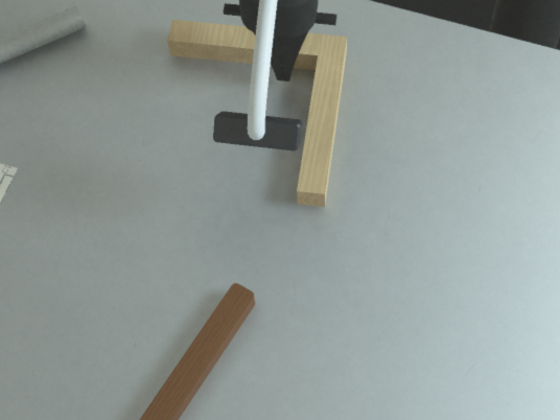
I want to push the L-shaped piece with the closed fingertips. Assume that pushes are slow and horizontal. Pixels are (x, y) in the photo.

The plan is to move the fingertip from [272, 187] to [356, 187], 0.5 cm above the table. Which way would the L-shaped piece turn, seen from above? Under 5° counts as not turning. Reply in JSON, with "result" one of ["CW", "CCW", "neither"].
{"result": "CCW"}
